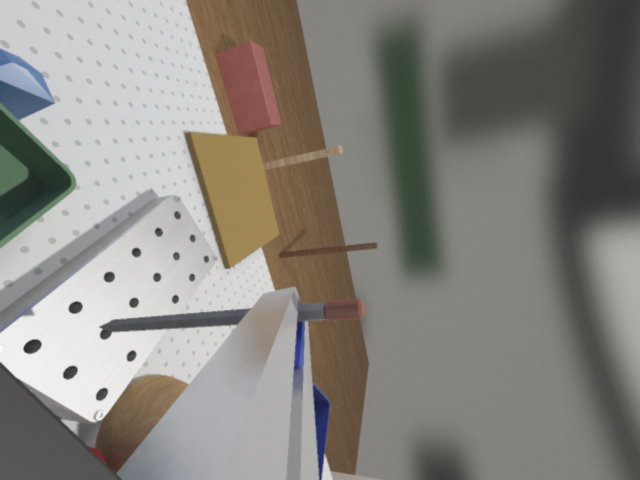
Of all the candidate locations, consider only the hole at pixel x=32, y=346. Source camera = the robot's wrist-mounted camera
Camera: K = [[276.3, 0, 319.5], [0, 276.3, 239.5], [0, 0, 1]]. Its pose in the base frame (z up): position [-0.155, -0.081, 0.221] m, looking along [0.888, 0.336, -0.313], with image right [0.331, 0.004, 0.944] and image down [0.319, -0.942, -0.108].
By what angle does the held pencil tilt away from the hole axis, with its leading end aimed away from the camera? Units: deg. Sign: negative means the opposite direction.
+1.5

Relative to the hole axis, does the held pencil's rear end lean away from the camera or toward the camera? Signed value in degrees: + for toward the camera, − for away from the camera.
+1.5

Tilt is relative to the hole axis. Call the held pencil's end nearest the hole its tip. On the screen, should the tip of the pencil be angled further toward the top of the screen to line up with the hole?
Yes

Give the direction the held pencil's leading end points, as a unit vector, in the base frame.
[0.03, -0.04, -1.00]

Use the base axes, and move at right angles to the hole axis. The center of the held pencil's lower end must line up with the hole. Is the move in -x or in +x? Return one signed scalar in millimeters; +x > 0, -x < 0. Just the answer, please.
-9.4

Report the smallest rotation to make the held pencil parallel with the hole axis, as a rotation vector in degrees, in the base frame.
[2, 1, 0]

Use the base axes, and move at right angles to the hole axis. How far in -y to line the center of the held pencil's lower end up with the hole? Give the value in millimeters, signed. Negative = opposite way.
+10.1

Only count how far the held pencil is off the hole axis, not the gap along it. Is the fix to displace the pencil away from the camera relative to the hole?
No
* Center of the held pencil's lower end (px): (99, 327)
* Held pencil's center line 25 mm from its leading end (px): (132, 324)
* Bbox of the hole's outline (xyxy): [23, 338, 41, 354]
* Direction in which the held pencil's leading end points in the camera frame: [-0.93, 0.15, 0.32]
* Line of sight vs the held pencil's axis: 32.1°
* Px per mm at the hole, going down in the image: 2.1
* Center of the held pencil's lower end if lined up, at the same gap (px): (74, 347)
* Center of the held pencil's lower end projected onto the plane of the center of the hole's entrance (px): (59, 327)
